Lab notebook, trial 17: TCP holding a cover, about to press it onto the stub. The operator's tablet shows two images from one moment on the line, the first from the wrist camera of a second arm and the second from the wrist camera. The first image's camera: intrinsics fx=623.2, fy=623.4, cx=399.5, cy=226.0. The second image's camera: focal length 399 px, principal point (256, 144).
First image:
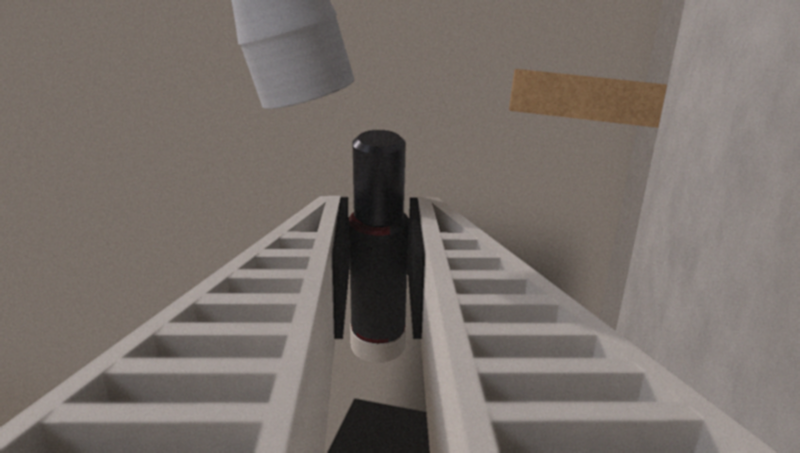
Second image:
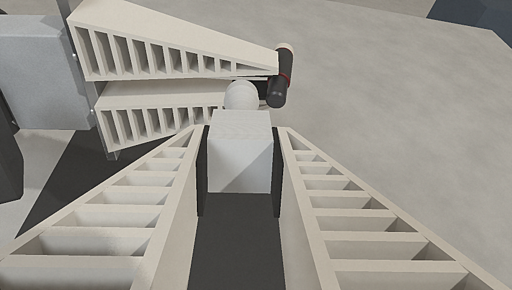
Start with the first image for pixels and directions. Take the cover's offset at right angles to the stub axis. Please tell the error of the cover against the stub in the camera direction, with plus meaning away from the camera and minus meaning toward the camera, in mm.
-14.2 mm

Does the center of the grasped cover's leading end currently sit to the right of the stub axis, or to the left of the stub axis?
Left

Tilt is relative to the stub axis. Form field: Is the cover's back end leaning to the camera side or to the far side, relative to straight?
The back end leans 10° to the far side.

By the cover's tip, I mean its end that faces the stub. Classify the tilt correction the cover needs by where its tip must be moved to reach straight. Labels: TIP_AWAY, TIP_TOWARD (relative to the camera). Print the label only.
TIP_AWAY

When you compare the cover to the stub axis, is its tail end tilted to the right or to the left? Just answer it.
Left

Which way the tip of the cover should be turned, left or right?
It should be turned to the left.
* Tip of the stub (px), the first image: (379, 137)
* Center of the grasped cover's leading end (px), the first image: (309, 94)
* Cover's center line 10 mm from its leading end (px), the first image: (288, 30)
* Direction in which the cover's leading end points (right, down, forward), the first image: [0.26, 0.89, 0.37]
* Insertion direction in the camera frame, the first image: [-0.02, 0.86, 0.51]
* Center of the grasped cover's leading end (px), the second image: (241, 95)
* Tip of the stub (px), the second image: (275, 101)
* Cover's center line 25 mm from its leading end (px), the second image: (241, 114)
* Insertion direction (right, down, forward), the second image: [0.13, -0.65, 0.75]
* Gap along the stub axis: 13.6 mm
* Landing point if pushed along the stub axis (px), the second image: (245, 80)
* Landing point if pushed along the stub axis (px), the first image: (313, 171)
